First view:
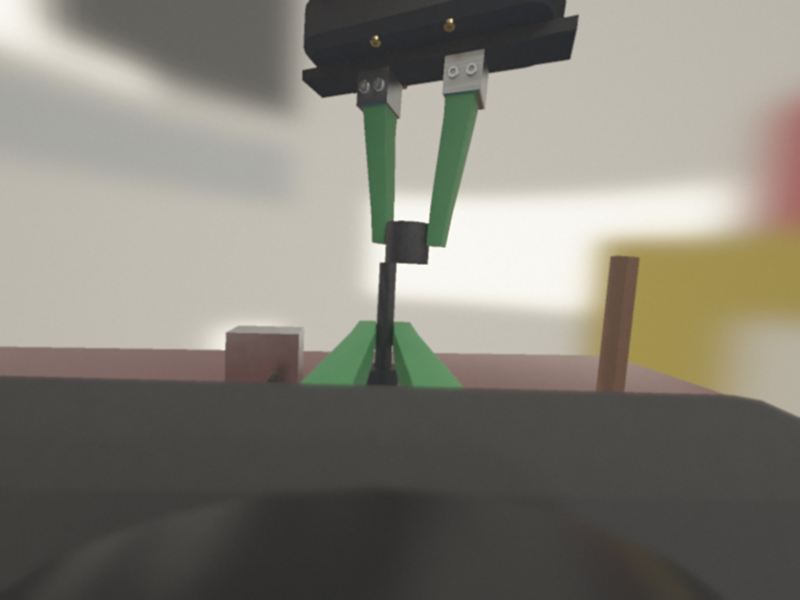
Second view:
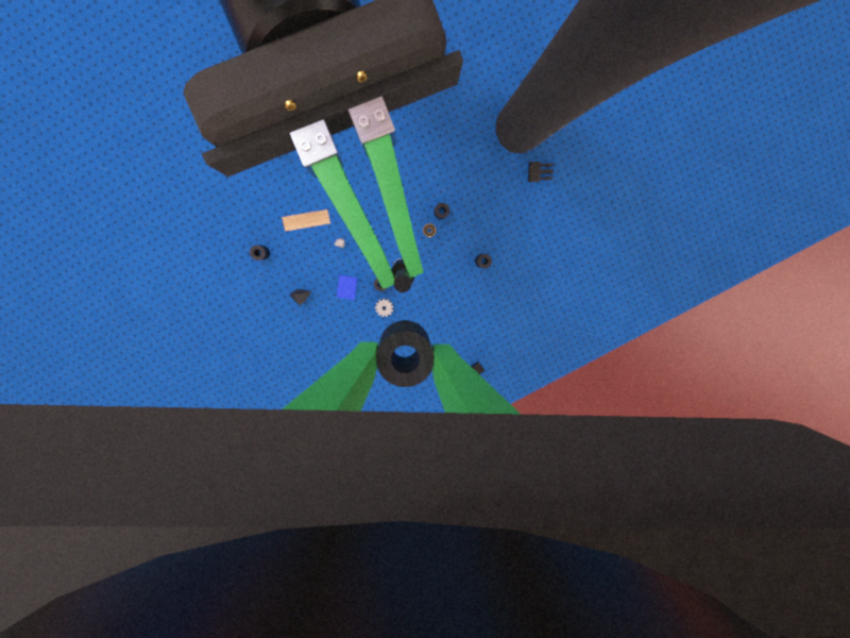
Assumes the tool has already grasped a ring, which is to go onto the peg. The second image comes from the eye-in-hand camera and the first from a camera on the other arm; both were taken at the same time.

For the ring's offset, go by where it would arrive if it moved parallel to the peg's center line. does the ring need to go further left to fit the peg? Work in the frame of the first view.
yes
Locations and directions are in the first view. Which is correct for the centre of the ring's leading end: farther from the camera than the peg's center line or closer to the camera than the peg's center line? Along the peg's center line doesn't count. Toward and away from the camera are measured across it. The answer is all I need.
farther
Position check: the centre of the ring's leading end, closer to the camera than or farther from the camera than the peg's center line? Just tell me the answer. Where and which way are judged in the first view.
farther
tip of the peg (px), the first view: (388, 262)
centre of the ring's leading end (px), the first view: (406, 263)
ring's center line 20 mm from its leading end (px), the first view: (408, 224)
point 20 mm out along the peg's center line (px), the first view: (390, 214)
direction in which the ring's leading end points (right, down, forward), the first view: [-0.05, 1.00, 0.08]
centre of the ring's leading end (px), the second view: (404, 344)
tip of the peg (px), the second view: (402, 283)
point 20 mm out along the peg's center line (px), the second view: (402, 289)
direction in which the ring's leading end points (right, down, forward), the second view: [-0.06, -0.19, 0.98]
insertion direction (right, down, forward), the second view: [-0.06, -0.19, 0.98]
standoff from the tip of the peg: 0 mm
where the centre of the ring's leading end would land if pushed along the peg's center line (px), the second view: (404, 344)
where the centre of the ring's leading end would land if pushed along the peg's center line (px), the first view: (406, 264)
